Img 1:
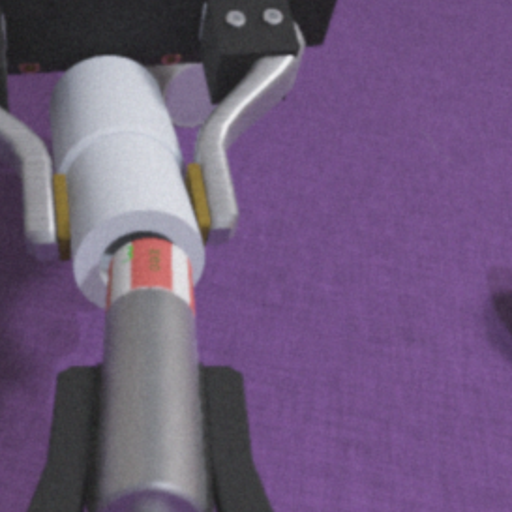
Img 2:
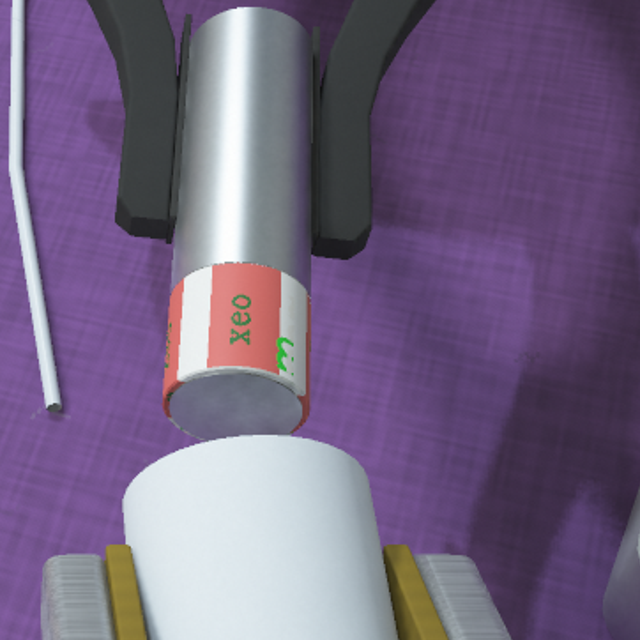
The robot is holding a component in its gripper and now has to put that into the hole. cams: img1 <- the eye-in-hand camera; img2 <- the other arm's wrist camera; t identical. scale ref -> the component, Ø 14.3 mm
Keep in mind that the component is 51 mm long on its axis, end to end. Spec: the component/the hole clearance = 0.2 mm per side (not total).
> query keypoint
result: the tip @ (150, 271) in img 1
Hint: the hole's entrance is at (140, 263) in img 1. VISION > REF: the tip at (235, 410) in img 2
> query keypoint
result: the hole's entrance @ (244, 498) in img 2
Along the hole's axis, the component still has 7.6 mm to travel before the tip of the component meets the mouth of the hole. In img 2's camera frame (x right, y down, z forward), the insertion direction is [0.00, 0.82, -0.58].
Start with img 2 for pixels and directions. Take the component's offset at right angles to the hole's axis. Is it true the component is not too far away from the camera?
Yes
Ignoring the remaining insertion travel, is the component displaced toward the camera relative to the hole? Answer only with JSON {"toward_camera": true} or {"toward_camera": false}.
{"toward_camera": true}
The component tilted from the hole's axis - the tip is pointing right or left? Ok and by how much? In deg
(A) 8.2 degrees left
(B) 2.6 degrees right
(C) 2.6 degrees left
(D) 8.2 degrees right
A
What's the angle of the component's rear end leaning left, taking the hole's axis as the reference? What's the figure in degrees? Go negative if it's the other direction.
-8.2
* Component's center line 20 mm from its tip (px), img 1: (150, 354)
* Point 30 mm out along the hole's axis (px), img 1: (166, 386)
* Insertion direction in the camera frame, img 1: [-0.14, -0.50, 0.85]
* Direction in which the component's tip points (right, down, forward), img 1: [0.00, -0.49, 0.87]
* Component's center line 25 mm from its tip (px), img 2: (243, 215)
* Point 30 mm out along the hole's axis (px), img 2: (212, 257)
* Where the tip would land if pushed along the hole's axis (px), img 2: (244, 477)
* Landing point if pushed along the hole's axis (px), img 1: (143, 245)
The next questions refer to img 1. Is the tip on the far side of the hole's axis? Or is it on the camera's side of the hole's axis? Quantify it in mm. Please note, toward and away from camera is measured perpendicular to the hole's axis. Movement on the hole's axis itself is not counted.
3.9 mm to the camera's side
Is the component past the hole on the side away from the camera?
No
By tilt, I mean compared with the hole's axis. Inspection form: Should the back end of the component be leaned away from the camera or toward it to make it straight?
The back end should be leaned 2.2° away from the camera.
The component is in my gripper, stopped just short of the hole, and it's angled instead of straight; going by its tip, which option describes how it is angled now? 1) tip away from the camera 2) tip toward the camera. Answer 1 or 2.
1
